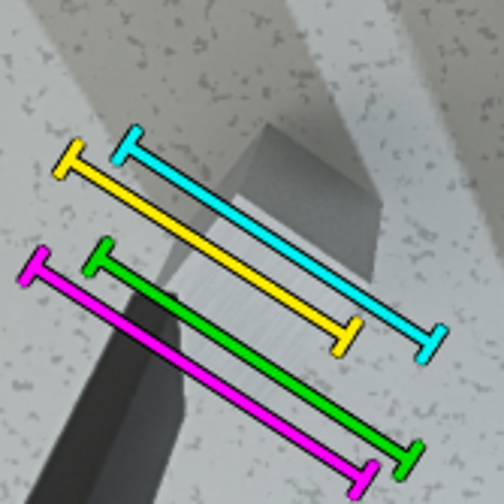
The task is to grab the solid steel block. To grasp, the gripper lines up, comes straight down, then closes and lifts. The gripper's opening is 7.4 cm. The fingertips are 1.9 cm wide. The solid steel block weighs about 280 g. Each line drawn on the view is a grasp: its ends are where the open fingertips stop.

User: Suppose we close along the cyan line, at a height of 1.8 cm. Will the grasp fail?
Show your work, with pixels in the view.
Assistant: Open fingertips: [127, 145] and [431, 344]
Way in: clear.
The fingers overlap it by 1.5 cm from their tips.
Width at the pads: 3.0 cm
Once gripped, the pads press on it head-on.
Weight: about 280 g
Center of mass: [265, 261], 0.6 cm horizontally from the middle of where it's gripped
The pads can hold that.
Answer: No
